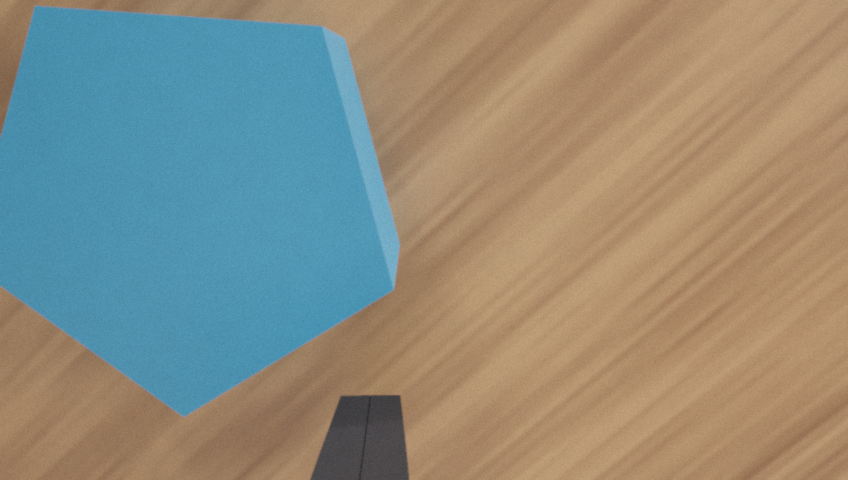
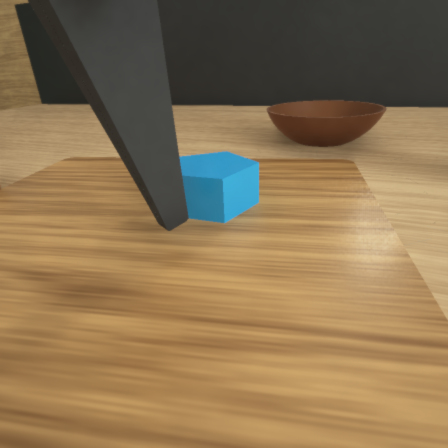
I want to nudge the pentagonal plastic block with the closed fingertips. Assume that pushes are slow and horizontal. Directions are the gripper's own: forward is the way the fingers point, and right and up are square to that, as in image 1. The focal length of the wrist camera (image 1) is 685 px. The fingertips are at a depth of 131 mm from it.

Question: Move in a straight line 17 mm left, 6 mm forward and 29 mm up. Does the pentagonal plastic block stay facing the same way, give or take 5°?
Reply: Yes
